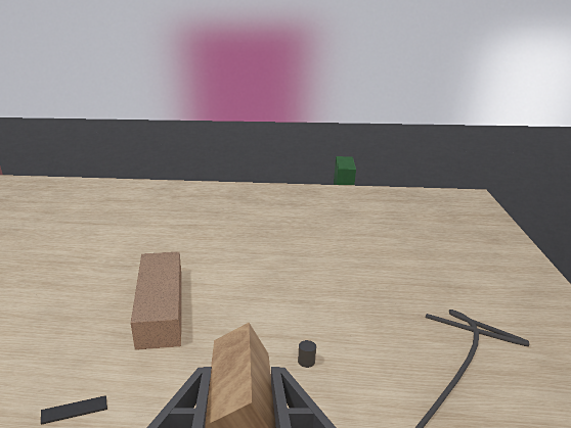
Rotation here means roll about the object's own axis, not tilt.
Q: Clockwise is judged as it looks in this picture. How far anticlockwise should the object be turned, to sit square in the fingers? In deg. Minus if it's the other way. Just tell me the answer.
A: -29.9
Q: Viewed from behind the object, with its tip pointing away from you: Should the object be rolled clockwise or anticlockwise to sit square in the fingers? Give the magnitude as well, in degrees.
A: 29.9° clockwise
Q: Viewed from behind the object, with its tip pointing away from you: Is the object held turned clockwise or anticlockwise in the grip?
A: Anticlockwise
